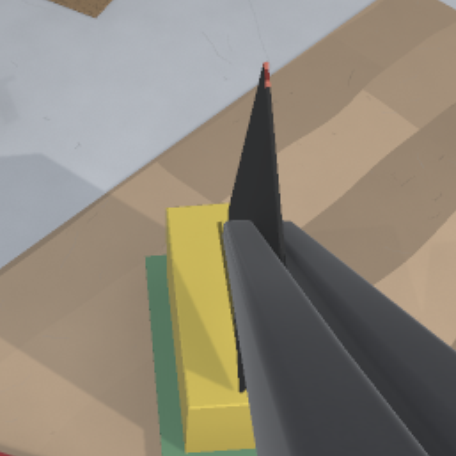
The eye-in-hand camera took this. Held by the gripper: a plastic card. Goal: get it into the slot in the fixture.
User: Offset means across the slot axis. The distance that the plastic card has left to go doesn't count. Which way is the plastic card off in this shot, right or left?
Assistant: It's off to the right.

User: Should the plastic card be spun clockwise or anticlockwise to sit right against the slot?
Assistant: anticlockwise

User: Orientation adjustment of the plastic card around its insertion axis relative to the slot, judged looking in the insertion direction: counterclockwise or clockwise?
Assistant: counterclockwise

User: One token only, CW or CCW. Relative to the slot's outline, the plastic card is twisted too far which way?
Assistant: CW

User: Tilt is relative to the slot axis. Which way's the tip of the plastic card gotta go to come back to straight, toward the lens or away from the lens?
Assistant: Toward

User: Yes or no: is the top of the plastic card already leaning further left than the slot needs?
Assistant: no

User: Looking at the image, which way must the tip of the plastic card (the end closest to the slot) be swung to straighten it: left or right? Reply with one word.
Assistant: right

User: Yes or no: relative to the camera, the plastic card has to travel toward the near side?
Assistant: No
